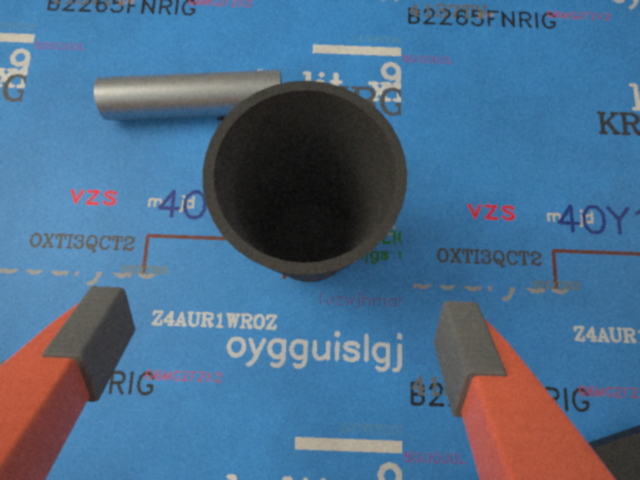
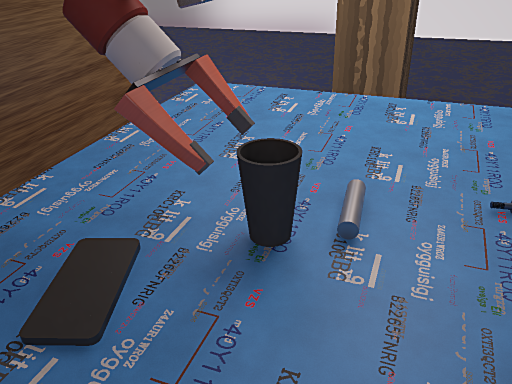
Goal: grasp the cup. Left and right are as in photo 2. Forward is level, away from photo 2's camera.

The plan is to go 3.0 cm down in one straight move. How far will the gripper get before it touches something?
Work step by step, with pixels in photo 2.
Path of the gripper's tip: (229, 147) to (231, 173)
Height above the table: 9.5 cm to 6.5 cm
Nothing is in the way.
Answer: All the way
